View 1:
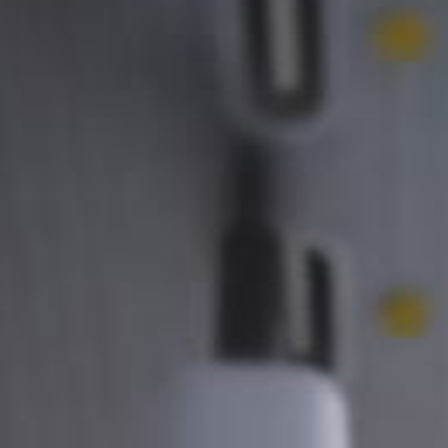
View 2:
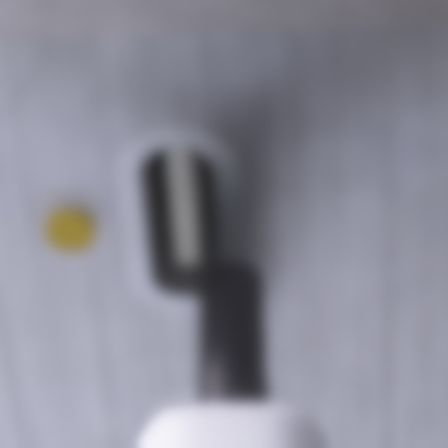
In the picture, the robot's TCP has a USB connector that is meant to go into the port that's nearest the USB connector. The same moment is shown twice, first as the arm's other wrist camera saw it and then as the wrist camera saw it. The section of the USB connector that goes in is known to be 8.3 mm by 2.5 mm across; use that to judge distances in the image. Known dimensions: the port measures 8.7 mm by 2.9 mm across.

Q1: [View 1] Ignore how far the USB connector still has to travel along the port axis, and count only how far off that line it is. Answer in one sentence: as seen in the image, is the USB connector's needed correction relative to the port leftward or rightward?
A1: Its needed correction is rightward.

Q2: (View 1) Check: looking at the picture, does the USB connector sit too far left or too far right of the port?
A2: Too far left

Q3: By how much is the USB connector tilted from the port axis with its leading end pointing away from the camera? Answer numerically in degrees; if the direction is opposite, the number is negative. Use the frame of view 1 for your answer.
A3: 0

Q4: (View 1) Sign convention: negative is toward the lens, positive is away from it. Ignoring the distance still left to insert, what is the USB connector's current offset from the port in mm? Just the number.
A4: -4

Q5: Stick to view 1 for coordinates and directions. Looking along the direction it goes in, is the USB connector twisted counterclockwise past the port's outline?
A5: No.

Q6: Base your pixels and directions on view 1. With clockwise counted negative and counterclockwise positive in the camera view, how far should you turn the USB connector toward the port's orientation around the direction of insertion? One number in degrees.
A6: +3°
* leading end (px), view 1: (250,289)
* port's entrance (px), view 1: (298,316)
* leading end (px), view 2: (231,326)
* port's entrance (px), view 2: (182,223)
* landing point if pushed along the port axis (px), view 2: (231,289)
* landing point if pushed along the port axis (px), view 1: (250,252)
